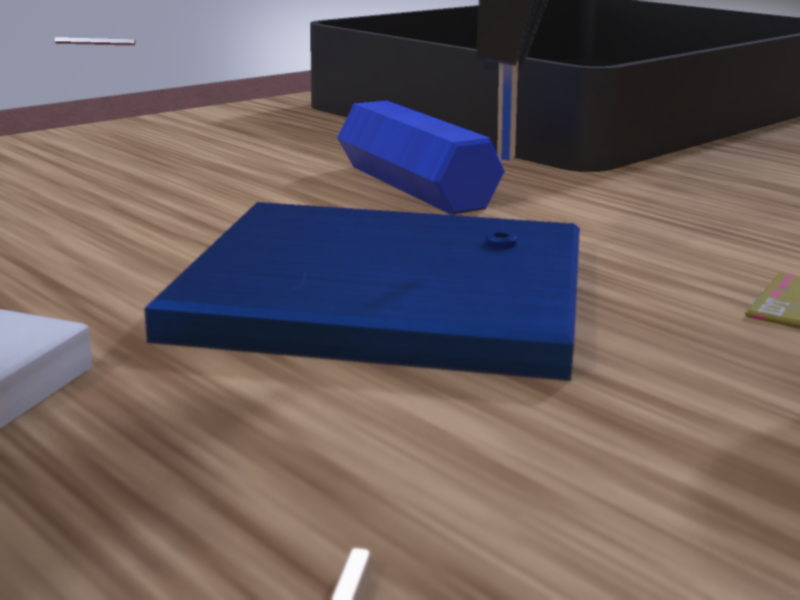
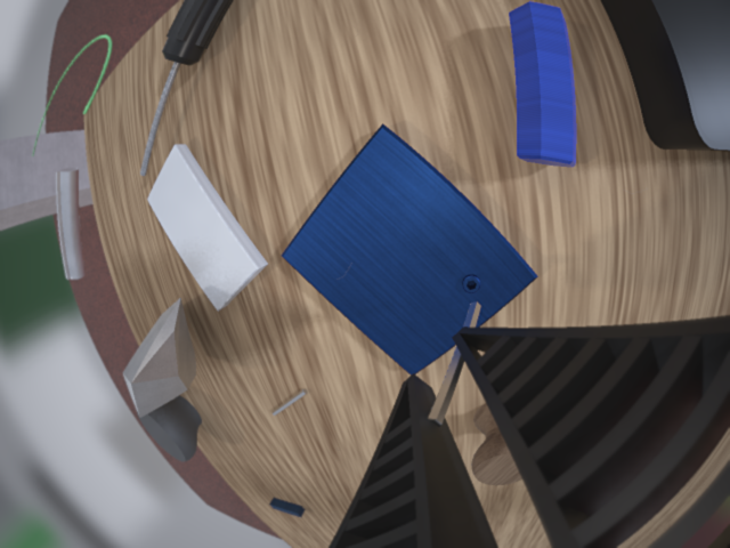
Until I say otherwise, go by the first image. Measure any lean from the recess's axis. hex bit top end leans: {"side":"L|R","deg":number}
{"side":"L","deg":1.5}
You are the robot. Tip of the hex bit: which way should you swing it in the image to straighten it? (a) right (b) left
b
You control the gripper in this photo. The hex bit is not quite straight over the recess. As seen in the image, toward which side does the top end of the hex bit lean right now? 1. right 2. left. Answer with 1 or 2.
2
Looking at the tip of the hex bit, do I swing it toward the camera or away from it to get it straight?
Toward
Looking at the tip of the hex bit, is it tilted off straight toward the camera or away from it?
Away
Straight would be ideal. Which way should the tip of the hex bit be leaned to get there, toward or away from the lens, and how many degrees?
Toward the lens, 18.7°
